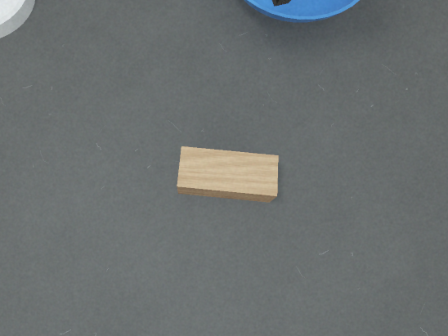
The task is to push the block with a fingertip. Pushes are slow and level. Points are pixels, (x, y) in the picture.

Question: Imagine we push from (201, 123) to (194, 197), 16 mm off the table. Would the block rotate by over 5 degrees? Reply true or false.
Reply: true
